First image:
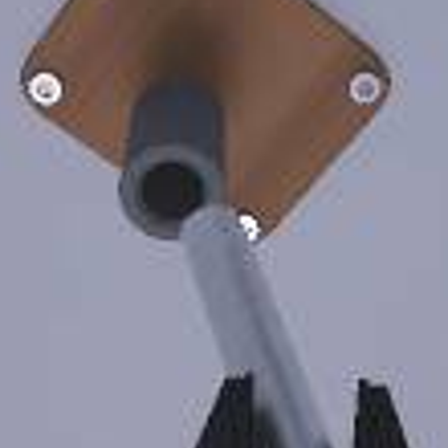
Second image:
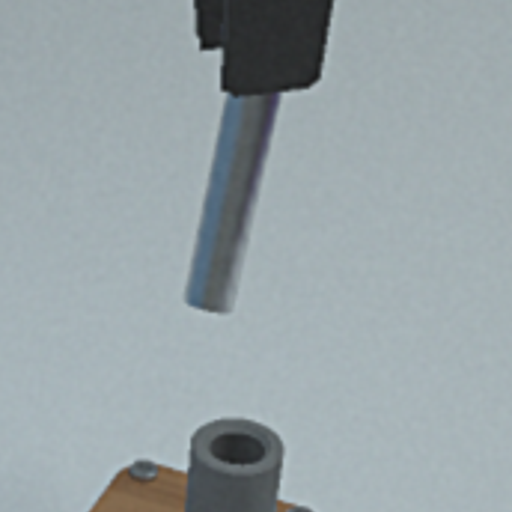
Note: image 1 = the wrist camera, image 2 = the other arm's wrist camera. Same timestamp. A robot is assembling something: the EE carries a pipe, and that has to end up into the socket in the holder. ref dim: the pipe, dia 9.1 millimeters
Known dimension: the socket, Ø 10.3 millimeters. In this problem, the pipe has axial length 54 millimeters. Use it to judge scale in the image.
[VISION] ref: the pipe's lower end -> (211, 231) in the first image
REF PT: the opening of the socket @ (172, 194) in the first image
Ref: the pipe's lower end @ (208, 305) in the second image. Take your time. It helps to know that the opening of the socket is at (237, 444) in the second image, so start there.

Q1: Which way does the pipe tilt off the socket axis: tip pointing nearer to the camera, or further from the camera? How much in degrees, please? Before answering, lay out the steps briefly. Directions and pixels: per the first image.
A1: Tip at (211, 231)
30 mm back along its center line: (267, 379)
If it were straight, that would be at (210, 341)
The difference has a component of 42.3 px further from the camera
At about 6.97 px/mm, that's 42.3 / 6.97 = 6.1 mm
Its tail end leans asin(6.1 / 30) = 12° that way, so its tip points nearer to the camera
So: Nearer, 12 deg
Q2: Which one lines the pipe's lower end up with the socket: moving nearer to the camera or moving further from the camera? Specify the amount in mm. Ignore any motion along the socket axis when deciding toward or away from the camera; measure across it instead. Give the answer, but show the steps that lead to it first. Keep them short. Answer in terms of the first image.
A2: The first image: tip at (211, 231), socket at (172, 194)
The second image: tip at (208, 305), socket at (237, 444)
Let g be the gap along the axis, d the offset away from the first image's camera, and s the offset to the right in the first image
s ≈ 6.2 mm
In the first image it looks 4.7 mm out along the axis: 0.41 g + 0.91 d - 0.03 s = 4.7
In the second image it looks 23.1 mm out along the axis: 0.81 g + 0.18 d + 0.56 s = 23.1
Solving: g = 25.6 mm, d = -6.2 mm
So: Further, 6.2 mm
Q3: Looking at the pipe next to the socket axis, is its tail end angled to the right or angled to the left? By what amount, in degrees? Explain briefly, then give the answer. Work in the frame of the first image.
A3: Tip at (211, 231)
30 mm back along its center line: (267, 379)
If it were straight, that would be at (210, 341)
The difference has a component of 60.4 px to the right
At about 8.18 px/mm, that's 60.4 / 8.18 = 7.4 mm
Its tail end leans asin(7.4 / 30) = 14° that way, so its tip points to the left
So: Right, 14 deg
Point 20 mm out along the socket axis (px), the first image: (167, 250)
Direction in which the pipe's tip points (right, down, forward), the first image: [-0.25, -0.69, 0.68]
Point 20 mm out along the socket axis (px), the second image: (248, 350)
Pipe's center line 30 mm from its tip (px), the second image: (247, 126)
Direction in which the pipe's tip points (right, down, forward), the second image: [-0.21, 0.87, 0.45]
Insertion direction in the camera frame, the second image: [-0.07, 0.71, 0.70]
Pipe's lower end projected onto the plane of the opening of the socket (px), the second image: (197, 426)
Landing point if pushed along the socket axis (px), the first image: (213, 160)
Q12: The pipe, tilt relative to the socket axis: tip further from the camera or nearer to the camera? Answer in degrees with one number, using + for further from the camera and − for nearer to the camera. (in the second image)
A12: -17
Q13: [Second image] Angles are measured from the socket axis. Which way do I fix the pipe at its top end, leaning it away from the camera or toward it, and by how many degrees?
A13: Toward the camera, 17°
